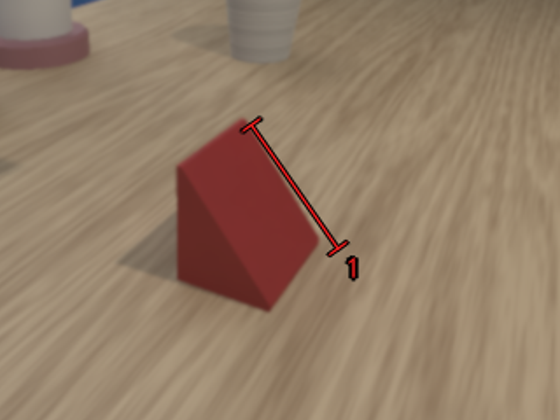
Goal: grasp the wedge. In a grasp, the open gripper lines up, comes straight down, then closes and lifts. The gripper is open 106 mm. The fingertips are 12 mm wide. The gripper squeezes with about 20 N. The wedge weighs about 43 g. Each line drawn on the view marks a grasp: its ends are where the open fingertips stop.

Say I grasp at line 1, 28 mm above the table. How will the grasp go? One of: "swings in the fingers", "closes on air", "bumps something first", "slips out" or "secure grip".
slips out
